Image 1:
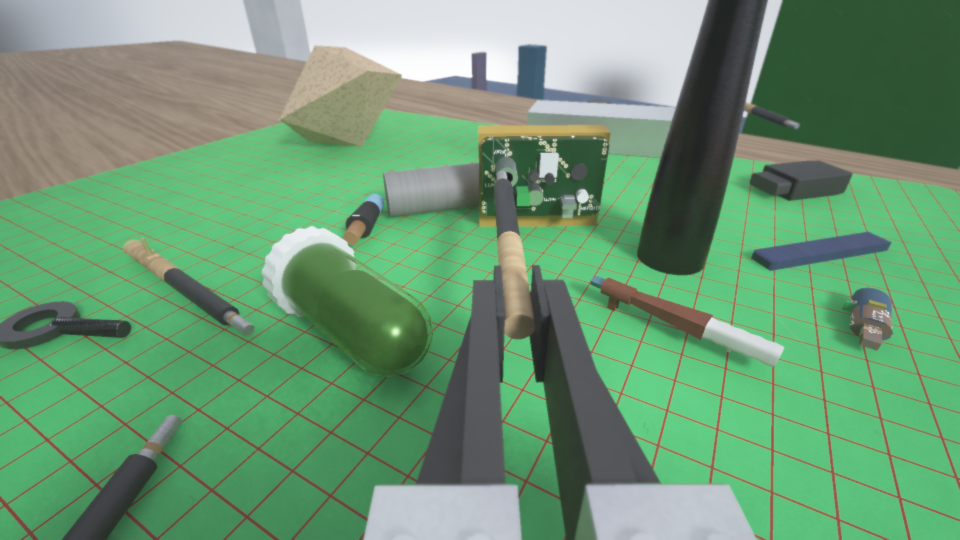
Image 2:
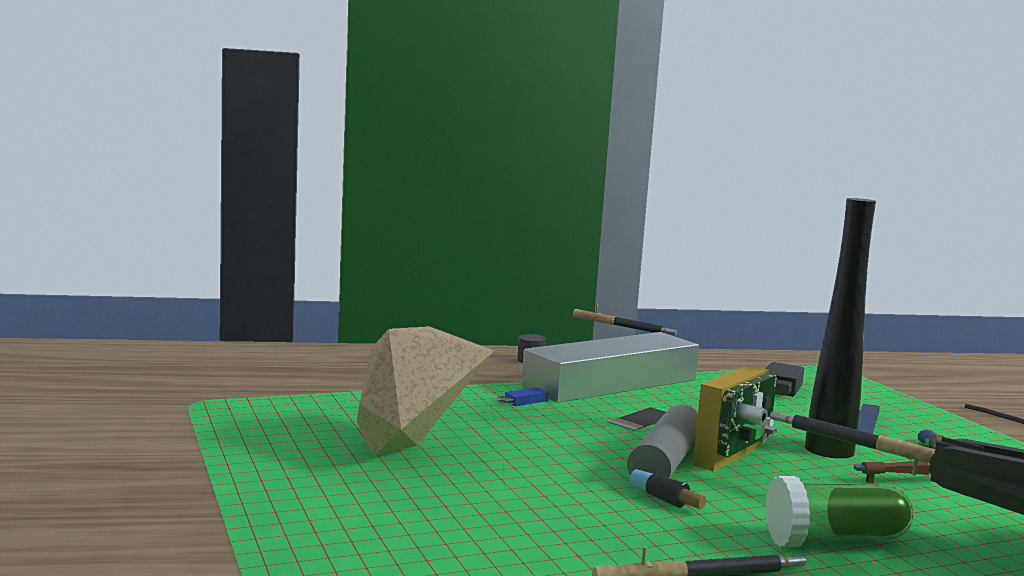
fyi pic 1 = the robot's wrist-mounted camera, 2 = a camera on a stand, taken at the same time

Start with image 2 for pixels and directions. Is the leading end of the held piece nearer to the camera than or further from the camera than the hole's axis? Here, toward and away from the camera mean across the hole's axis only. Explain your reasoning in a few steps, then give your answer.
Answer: Image 2: tip at (771, 415), hole at (763, 417)
Image 1: tip at (501, 175), hole at (507, 177)
Let g be the gap along the axis, d the offset away from image 2's camera, and s the offset downward in image 2
s ≈ -2.1 mm
In image 2 it looks 3.5 mm out along the axis: 0.93 g + 0.37 d = 3.5
In image 1 it looks -2.1 mm across the axis (right is positive): 0.89 d - 0.46 s = -2.1
Solving: g = 5.1 mm, d = -3.4 mm
=> nearer
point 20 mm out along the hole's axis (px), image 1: (509, 197)
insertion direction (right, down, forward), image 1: [0.00, -0.54, 0.84]
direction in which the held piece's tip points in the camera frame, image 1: [0.00, -0.54, 0.84]
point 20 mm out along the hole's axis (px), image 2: (800, 426)
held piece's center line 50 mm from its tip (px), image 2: (867, 439)
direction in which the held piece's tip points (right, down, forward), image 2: [-0.79, -0.17, 0.60]
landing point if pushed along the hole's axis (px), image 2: (762, 412)
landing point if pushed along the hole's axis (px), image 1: (501, 170)
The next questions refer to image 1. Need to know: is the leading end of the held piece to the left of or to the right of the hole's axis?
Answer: left
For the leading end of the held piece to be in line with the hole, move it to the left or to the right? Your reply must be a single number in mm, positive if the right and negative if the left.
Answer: 2.2
